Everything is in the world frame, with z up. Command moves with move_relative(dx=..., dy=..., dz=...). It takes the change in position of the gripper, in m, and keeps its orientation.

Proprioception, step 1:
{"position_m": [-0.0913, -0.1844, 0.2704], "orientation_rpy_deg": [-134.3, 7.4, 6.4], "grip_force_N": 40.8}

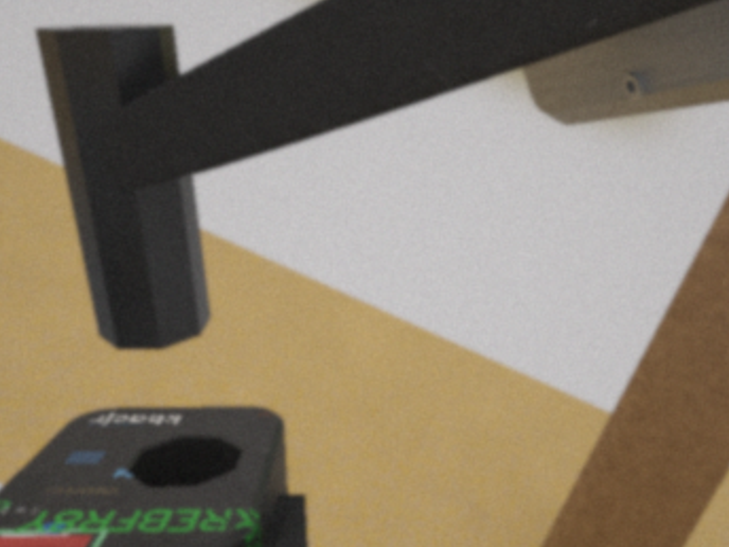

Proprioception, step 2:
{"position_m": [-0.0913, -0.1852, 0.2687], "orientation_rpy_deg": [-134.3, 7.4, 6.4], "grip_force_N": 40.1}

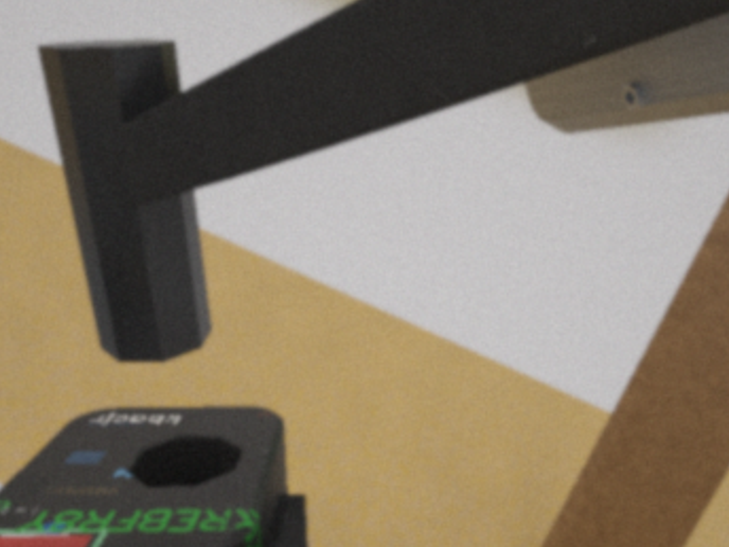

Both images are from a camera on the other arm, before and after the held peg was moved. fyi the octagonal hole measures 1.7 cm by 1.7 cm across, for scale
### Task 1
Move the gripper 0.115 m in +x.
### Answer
move_relative(dx=0.1150, dy=0.0000, dz=0.0000)
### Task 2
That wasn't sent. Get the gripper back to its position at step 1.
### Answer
move_relative(dx=0.0000, dy=0.0008, dz=0.0017)
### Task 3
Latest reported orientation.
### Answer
[-134.3, 7.4, 6.4]
